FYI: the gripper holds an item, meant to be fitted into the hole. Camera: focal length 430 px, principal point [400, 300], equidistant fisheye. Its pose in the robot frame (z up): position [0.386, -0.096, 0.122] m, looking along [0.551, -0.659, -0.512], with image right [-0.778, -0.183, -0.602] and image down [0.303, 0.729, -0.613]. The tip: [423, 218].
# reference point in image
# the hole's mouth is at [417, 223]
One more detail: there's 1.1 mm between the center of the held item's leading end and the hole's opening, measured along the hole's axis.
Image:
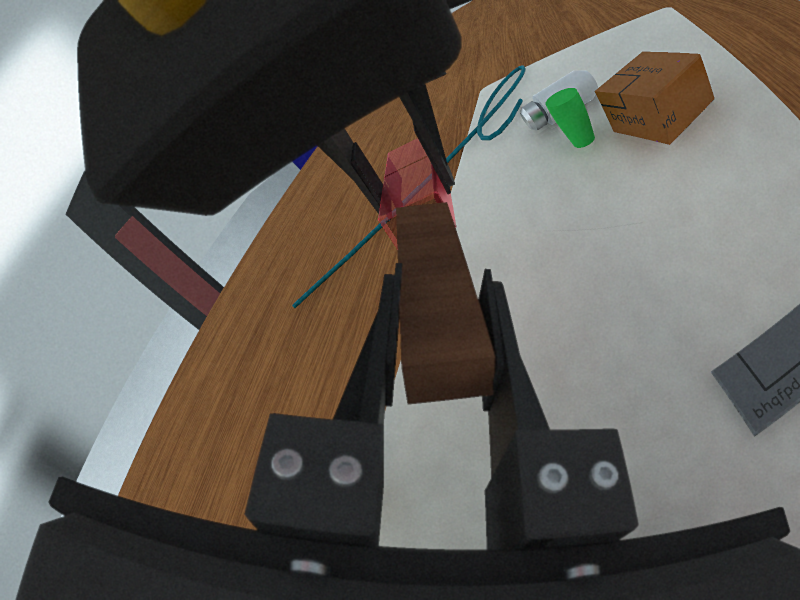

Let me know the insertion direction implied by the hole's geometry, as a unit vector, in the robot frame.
[0.21, -0.98, -0.02]

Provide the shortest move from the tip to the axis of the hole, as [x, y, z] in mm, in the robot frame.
[2.8, 0.6, -0.9]

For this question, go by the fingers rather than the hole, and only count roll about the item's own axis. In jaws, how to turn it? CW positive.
+9°

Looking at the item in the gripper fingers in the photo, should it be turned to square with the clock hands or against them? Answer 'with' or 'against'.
with

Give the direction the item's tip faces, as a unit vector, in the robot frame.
[0.30, -0.95, -0.07]

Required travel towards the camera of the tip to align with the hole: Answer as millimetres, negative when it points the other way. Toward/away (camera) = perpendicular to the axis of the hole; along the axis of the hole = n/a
-2.3

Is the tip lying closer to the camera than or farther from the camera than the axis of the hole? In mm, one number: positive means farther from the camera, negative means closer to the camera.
-2.3

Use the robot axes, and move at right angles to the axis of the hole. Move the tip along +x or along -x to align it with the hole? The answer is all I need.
+x

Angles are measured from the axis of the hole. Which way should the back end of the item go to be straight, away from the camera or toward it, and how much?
Away from the camera, 5 degrees.

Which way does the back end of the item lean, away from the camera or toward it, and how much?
Toward the camera, 5 degrees.

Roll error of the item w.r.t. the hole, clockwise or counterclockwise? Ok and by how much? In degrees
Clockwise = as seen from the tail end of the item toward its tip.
Clockwise, 22°

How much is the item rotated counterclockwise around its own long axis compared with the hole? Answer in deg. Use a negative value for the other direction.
-22
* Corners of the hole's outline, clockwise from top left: [385, 221], [434, 198], [449, 226], [401, 247]
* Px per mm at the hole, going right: 3.0
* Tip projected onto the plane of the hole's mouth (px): [423, 217]
